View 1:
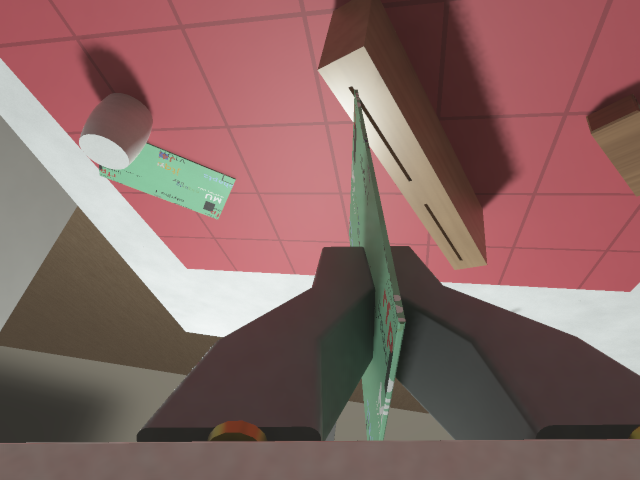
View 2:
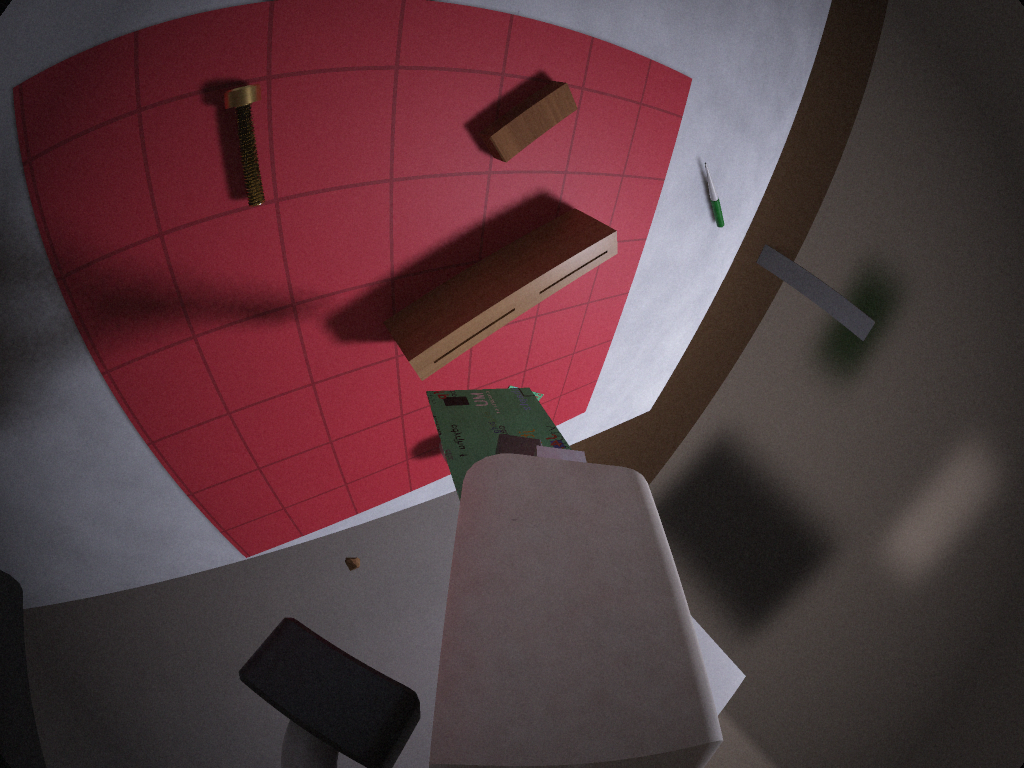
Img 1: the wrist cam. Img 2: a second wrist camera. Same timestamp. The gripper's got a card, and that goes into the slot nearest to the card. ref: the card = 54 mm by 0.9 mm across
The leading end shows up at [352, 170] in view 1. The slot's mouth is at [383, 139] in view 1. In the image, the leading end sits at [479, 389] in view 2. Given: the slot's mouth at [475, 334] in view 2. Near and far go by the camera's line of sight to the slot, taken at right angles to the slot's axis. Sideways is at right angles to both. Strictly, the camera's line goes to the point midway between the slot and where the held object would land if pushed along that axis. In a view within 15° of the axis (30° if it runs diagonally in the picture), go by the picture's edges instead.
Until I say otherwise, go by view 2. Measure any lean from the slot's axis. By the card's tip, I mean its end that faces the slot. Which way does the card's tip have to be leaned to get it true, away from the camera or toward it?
Toward
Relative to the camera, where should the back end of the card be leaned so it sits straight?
Away from the camera
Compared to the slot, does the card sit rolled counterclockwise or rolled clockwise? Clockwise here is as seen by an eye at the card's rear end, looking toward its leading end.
clockwise
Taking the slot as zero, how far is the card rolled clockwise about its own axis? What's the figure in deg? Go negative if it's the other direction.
31.2
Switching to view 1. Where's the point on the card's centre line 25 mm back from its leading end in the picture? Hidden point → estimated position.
[358, 214]
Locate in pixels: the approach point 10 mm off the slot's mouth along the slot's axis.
[381, 156]
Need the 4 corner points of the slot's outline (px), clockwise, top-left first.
[349, 89], [353, 87], [411, 179], [408, 180]
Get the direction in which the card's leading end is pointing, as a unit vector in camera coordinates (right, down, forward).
[0.00, -0.64, 0.77]
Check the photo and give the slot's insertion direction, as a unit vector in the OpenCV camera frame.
[0.16, -0.83, 0.54]
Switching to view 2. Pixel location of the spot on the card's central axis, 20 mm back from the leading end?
[491, 413]
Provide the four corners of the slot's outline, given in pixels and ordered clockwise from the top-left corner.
[434, 361], [513, 308], [514, 310], [435, 362]
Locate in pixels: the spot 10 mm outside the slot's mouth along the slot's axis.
[484, 345]
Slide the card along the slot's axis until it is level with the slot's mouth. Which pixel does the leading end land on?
[449, 352]
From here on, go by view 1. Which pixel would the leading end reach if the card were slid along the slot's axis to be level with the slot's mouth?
[362, 108]
